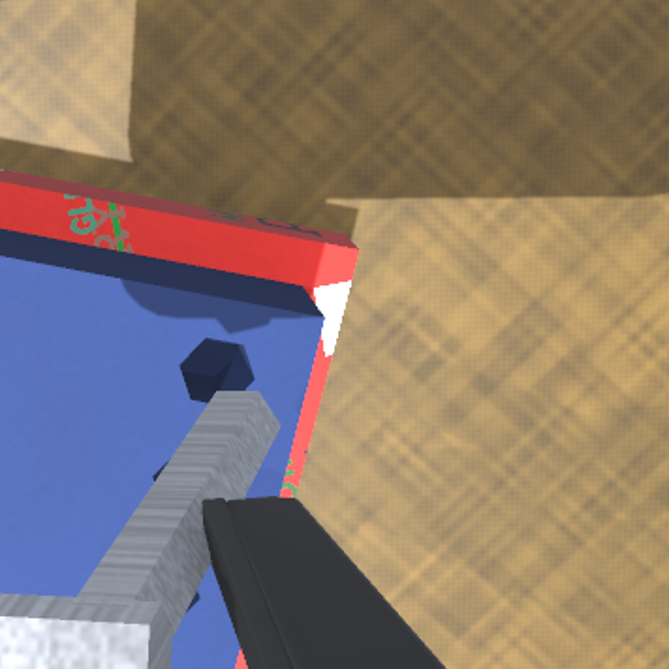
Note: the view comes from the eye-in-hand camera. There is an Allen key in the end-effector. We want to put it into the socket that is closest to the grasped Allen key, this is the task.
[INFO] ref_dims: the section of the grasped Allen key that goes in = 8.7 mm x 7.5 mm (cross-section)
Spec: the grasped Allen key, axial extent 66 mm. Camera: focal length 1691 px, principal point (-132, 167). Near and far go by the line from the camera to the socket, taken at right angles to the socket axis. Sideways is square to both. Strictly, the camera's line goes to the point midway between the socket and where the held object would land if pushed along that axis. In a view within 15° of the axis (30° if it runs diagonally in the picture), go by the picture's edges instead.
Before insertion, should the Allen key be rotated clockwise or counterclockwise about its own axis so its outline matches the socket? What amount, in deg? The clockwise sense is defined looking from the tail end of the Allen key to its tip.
Clockwise, 17 deg

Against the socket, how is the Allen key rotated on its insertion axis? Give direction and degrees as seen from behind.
Anticlockwise 17°

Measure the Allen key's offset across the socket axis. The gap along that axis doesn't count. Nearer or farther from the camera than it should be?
nearer

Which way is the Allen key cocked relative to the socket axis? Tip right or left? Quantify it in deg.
Right, 15 deg

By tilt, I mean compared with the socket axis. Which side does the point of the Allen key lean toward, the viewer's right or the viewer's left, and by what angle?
The viewer's right, 15°

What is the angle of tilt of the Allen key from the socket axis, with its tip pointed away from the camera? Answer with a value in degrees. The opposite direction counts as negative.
12
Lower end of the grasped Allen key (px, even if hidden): (240, 423)
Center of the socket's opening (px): (217, 372)
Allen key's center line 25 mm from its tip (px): (196, 498)
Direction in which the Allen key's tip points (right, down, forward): [0.37, -0.14, 0.92]
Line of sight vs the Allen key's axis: 19 deg
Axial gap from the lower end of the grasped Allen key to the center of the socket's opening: 18.0 mm
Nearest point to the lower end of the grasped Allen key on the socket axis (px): (243, 428)
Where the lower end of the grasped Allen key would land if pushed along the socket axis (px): (214, 367)
